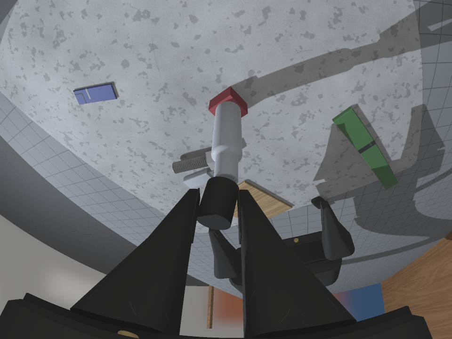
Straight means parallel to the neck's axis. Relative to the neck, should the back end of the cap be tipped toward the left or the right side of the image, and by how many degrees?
Toward the right side, 11 degrees
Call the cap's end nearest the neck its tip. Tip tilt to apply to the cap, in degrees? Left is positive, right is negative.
+11°
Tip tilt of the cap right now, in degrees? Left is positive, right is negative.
-11°
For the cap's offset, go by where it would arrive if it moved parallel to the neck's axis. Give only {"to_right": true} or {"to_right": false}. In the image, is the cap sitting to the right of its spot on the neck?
{"to_right": false}
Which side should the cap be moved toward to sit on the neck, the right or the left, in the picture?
right
